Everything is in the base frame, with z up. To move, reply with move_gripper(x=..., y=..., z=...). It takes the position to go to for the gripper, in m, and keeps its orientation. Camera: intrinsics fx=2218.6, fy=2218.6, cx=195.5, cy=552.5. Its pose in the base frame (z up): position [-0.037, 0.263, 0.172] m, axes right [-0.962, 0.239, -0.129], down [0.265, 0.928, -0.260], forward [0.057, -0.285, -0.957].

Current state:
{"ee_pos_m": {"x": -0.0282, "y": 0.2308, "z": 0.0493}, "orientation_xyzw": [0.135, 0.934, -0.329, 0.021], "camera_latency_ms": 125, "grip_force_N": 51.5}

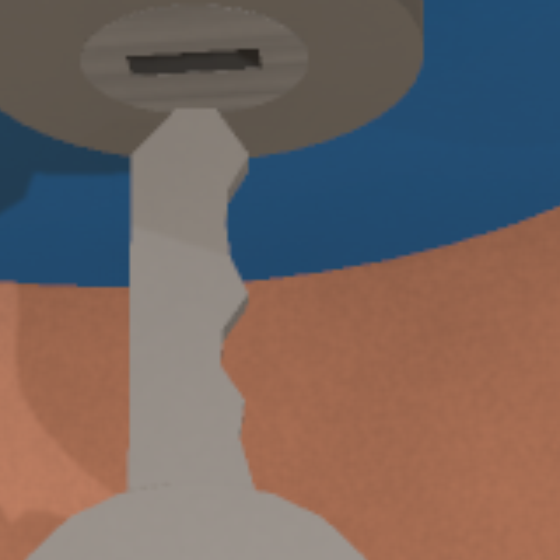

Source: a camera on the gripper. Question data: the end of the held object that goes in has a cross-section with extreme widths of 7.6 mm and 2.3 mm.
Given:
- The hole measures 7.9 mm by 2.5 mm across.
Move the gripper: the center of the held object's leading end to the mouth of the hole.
move_gripper(x=-0.0290, y=0.2277, z=0.0502)
